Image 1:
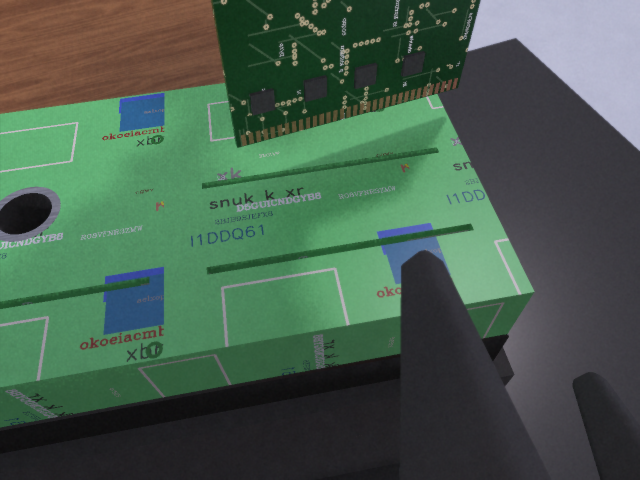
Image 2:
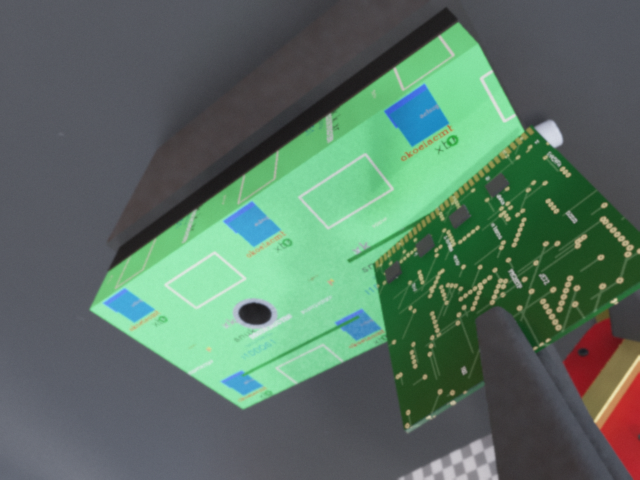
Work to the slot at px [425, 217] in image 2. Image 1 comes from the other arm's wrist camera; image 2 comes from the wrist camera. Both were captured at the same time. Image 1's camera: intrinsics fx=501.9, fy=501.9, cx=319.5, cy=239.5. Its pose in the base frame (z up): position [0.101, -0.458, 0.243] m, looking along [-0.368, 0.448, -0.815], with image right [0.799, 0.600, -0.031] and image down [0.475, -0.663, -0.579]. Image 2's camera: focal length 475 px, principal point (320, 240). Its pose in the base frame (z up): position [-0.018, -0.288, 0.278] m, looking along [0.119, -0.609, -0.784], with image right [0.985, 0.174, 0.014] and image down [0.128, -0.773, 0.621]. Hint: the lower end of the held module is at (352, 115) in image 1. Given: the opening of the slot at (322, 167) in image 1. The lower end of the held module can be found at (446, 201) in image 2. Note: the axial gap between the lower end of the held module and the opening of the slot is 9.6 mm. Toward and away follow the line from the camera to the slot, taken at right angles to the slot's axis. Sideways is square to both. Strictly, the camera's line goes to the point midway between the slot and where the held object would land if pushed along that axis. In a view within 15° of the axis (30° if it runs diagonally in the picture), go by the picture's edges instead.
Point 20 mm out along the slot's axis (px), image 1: (320, 112)
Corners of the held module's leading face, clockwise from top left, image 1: (240, 143), (451, 86), (454, 89), (242, 147)
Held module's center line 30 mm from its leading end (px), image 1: (359, 11)
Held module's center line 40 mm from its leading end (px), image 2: (483, 281)
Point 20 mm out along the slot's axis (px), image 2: (437, 253)
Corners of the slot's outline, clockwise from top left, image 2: (348, 259), (511, 166), (514, 170), (351, 262)
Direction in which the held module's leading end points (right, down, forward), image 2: [-0.03, -0.58, 0.81]
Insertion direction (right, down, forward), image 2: [-0.01, -0.62, 0.78]
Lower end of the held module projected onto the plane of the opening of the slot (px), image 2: (439, 186)
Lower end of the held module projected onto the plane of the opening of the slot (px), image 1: (352, 140)
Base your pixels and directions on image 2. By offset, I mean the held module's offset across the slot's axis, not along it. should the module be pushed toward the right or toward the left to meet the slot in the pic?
toward the left
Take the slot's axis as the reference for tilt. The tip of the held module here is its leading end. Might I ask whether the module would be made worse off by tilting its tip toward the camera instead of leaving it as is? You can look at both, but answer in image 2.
No
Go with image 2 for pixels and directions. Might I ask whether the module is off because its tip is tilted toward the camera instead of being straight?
No
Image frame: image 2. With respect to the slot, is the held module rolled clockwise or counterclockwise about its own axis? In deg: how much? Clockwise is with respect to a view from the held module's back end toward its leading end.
Counterclockwise, 12°
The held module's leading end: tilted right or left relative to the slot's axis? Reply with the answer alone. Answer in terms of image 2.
Left
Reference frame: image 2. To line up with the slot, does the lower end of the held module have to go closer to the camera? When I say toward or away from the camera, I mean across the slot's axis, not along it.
No
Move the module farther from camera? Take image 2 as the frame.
Yes
